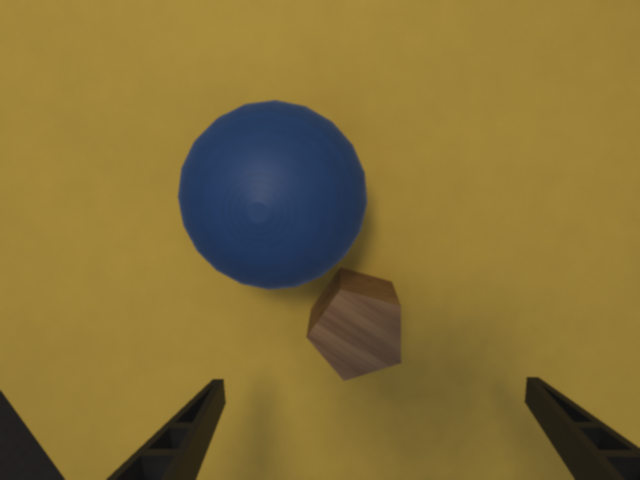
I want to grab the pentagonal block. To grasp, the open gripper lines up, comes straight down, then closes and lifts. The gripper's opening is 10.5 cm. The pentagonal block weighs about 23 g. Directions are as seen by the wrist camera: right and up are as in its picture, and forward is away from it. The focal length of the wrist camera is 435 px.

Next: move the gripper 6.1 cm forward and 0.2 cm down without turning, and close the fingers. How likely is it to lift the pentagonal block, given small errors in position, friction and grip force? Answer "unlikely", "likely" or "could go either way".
could go either way
